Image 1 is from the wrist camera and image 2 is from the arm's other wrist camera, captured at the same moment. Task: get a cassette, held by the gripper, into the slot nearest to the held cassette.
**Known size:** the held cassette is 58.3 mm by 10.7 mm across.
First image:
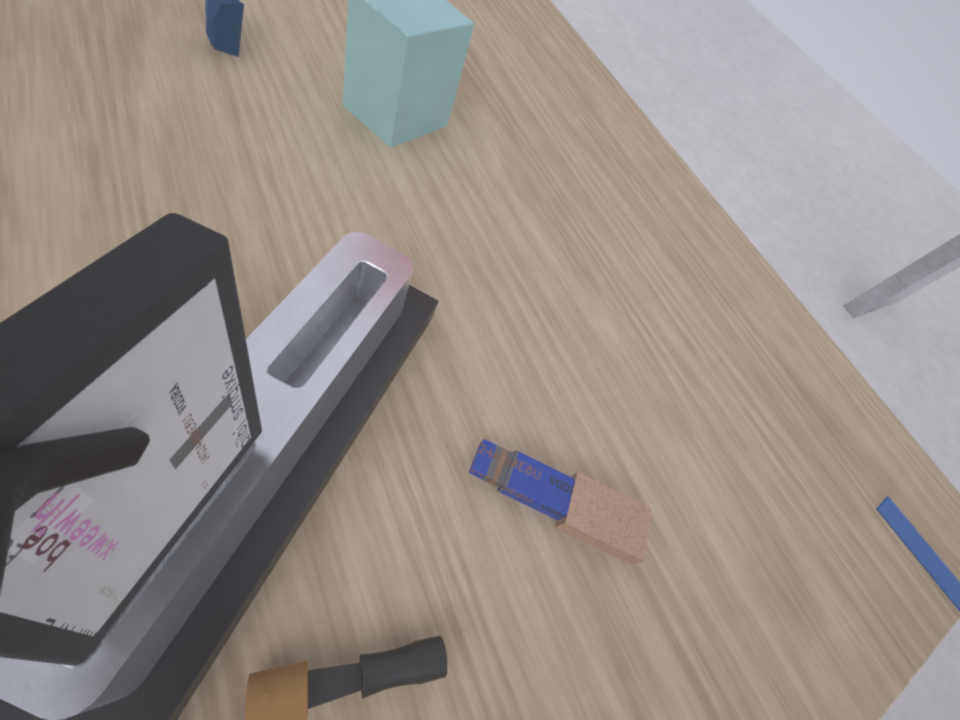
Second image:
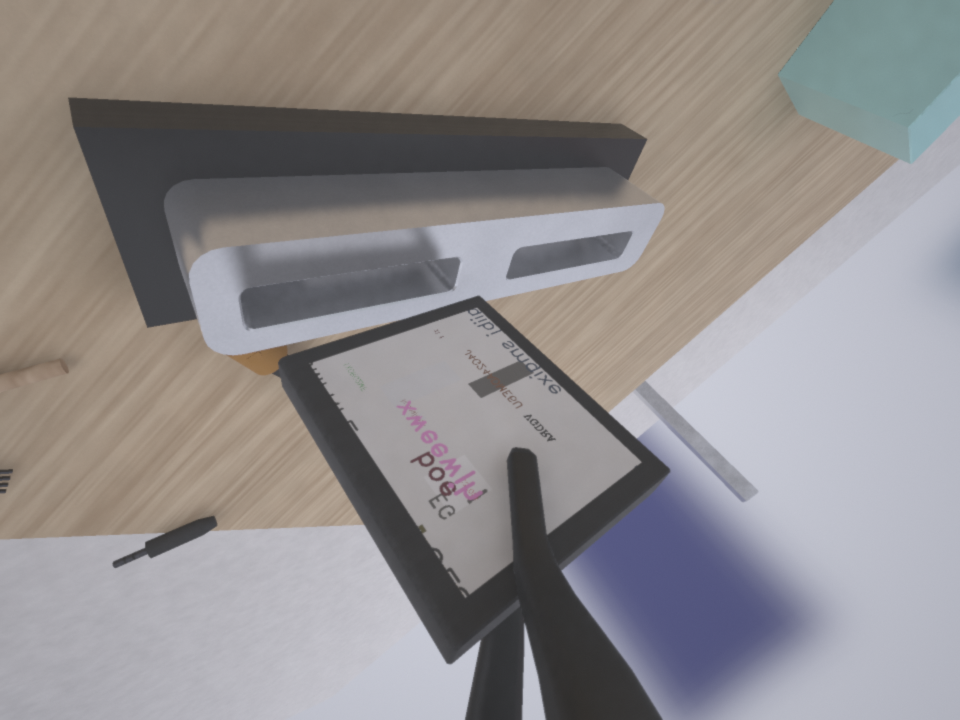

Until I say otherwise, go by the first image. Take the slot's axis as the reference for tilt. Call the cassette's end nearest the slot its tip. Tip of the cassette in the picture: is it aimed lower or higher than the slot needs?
lower
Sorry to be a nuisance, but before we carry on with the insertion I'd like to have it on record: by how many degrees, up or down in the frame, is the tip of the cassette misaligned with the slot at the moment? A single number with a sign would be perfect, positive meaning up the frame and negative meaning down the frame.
-5°
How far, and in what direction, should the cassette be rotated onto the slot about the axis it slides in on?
2 degrees clockwise
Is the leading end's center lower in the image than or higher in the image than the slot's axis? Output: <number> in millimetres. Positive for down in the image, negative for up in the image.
0.2
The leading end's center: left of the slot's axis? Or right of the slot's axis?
right
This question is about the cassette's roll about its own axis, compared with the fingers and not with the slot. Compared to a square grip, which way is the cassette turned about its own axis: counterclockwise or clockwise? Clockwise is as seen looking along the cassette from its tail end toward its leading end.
counterclockwise
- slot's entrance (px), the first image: [159, 527]
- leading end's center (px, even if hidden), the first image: [167, 518]
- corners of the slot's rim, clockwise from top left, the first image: [219, 421], [258, 441], [79, 669], [26, 643]
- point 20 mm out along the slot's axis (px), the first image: [134, 510]
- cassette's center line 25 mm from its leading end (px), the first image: [136, 480]
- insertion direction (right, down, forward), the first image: [-0.30, 0.49, 0.82]
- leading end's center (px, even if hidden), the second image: [391, 336]
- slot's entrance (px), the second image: [364, 291]
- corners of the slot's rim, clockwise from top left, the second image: [239, 290], [462, 257], [454, 291], [246, 332]
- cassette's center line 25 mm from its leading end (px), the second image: [445, 399]
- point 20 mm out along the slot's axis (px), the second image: [397, 339]
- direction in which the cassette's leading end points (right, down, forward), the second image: [-0.61, -0.62, 0.50]
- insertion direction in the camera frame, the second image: [-0.53, -0.68, 0.51]
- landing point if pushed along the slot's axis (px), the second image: [370, 303]
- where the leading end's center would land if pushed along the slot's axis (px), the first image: [181, 529]
